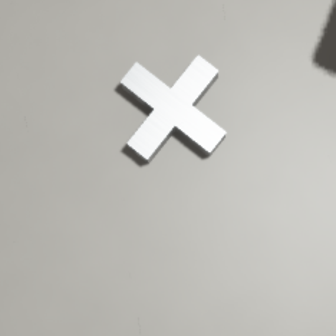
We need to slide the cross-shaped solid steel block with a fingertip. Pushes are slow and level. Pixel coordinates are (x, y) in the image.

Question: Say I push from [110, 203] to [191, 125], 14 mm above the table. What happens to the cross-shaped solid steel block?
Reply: It slides, and turns counterclockwise by about 30° (seen from above).
